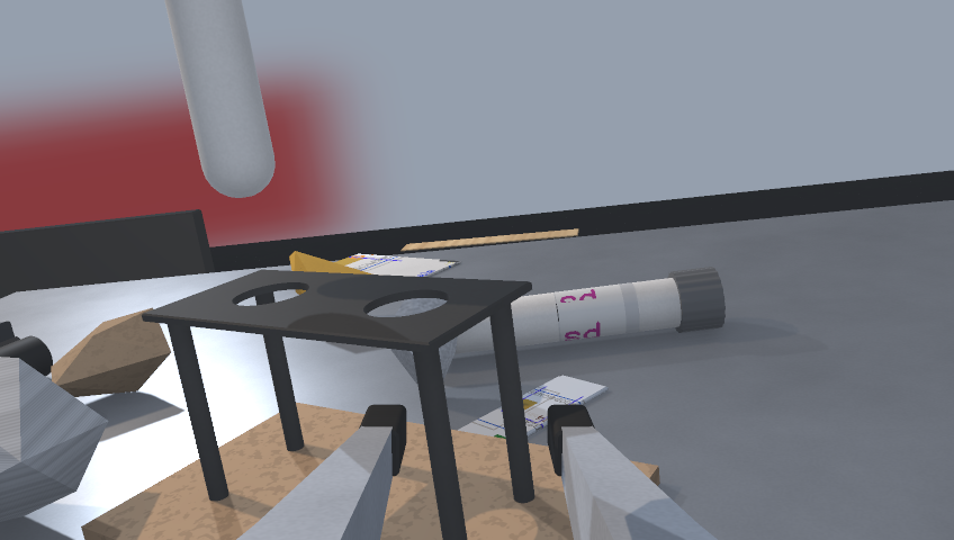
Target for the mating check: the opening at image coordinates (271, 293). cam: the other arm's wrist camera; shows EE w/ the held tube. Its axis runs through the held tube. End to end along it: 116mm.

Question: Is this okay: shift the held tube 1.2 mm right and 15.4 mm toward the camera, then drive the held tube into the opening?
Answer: No. Tilt the held tube's top 8° toward the camera, pivoting on its leading end. Then make that move, and guide it straight in.
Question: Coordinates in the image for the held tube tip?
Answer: (246,197)
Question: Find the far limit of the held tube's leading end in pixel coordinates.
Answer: (246,197)
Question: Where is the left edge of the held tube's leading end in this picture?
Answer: (238,198)
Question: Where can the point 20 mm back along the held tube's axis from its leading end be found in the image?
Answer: (229,118)
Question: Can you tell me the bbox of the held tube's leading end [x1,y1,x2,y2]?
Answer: [238, 195, 253, 198]
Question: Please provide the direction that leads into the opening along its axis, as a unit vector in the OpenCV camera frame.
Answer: [0.13, 0.96, 0.25]
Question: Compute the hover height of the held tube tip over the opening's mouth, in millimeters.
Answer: 22.4
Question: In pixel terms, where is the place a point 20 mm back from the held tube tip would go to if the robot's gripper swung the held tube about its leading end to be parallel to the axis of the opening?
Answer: (229,117)
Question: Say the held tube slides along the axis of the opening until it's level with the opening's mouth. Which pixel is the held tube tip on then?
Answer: (263,280)
